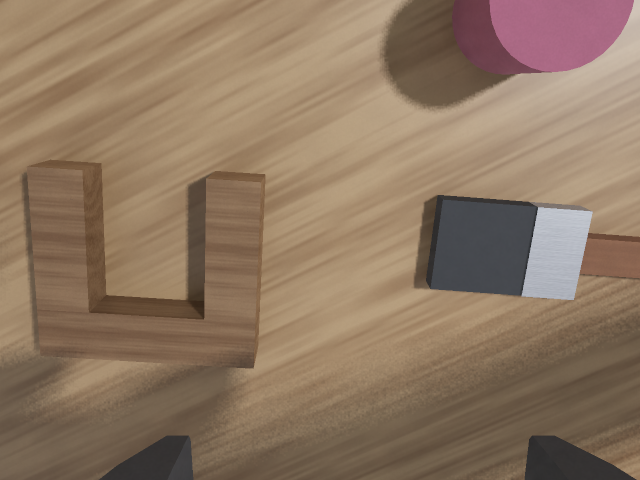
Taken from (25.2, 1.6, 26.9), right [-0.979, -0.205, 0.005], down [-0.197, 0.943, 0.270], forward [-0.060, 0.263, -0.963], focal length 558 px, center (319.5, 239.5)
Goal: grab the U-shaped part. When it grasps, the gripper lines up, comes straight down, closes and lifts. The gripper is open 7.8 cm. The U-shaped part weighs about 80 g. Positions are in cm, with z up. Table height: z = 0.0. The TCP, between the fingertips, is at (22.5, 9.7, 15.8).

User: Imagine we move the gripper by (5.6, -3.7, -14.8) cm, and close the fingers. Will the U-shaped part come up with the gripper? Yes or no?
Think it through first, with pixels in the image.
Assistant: Open fingertips: (152, 166) and (320, 167)
Their height above the table: 1.0 cm
Way in: clear.
The fingers overlap it by 1.3 cm from their tips.
Width at the pads: 2.4 cm
Once gripped, the pads press on it head-on.
Weight: about 80 g
Center of mass: (153, 280), 6.7 cm horizontally from the middle of where it's gripped
The pads can hold that.
Answer: Yes

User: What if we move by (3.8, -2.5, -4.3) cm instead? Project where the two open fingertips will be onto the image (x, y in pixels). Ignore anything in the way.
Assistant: (107, 272) and (375, 272)

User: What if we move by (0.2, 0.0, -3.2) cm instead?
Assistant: (207, 388) and (478, 388)
